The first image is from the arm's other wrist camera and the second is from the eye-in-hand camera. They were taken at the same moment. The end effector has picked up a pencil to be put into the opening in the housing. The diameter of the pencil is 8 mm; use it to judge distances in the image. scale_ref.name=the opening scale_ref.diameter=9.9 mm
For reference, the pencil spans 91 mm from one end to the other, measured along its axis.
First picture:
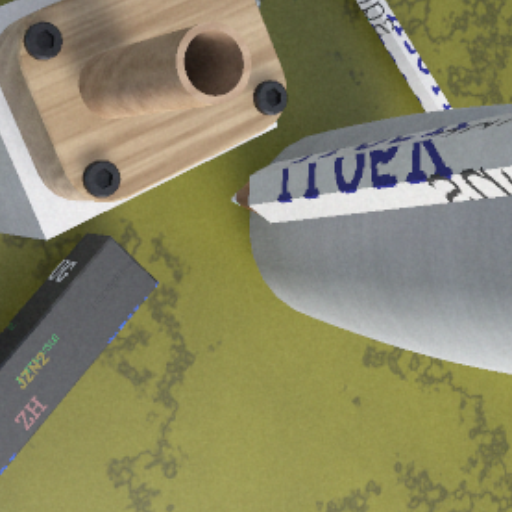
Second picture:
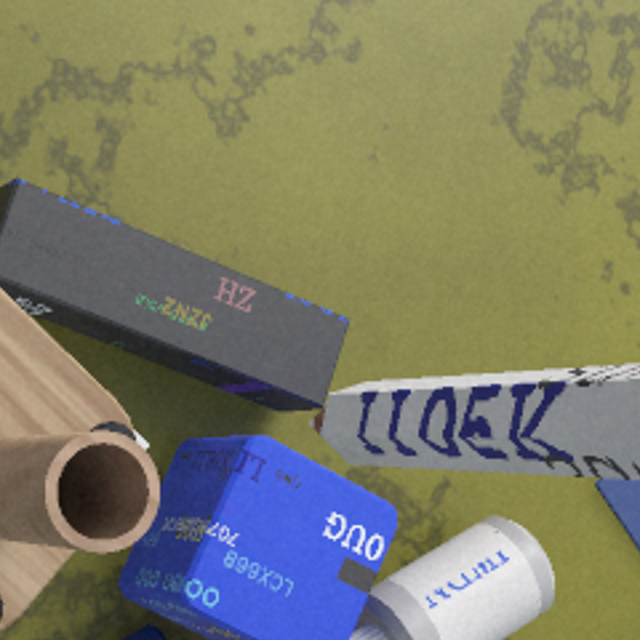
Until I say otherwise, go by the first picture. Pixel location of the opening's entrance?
(214, 63)
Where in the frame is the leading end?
(234, 199)
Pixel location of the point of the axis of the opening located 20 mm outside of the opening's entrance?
(277, 49)
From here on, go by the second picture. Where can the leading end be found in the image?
(313, 423)
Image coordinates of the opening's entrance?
(103, 491)
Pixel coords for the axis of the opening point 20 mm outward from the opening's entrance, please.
(177, 494)
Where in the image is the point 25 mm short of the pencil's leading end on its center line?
(421, 422)
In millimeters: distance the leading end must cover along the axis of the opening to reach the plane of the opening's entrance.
10 mm
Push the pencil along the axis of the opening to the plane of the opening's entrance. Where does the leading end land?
(272, 425)
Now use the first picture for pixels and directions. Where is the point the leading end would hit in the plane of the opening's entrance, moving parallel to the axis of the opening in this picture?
(205, 198)
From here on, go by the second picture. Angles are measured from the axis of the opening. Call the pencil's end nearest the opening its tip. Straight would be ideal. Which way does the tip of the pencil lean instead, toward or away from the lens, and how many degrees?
Away from the lens, 5°
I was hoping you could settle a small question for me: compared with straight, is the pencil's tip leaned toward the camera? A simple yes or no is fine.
No
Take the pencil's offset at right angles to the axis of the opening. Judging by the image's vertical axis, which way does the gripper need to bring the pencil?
Down
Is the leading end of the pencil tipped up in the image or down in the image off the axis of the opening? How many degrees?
1° up
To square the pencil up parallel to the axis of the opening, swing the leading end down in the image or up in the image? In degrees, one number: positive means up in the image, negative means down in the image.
-1
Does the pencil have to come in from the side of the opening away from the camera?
Yes
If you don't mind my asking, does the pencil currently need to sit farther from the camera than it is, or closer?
closer
